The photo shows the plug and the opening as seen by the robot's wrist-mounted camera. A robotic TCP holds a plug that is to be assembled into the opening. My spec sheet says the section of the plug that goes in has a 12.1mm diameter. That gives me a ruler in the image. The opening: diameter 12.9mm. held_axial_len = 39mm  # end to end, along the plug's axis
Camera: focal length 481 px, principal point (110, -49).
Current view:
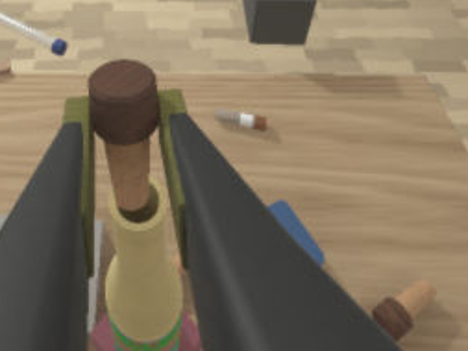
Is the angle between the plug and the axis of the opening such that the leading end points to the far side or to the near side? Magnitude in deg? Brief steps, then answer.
If it were straight, the plug would be seen about 25° from end-on
It's seen about 41° from end-on
Its tail end leans 41 - 25 = 16° to the far side, so its leading end points to the near side
Answer: Near side, 16 degrees
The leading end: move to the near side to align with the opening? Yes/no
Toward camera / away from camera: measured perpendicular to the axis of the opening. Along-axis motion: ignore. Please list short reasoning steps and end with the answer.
Leading end at (131, 195), opening at (137, 200)
Gap along the axis ≈ 10.4 mm
Pushed straight in, it lands at (132, 212)
Its miss has a component of 11.8 px to the near side
Scale that way ≈ 3.57 px/mm
Offset = 11.8 / 3.57 = 3.3 mm
Answer: No
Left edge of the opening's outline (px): (115, 201)
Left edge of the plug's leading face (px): (114, 196)
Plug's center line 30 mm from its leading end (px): (124, 107)
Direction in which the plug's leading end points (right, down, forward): [0.08, 0.92, 0.37]
